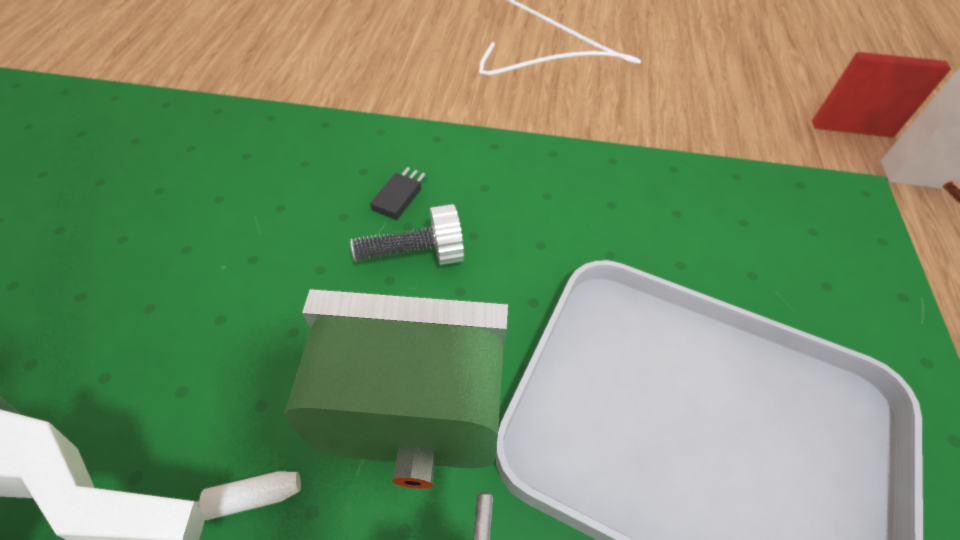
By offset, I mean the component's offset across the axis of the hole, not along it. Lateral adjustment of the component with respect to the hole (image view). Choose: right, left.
Left
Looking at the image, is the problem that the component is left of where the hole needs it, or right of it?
It's right of it.
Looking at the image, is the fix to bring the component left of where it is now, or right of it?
The fix is to bring it left.
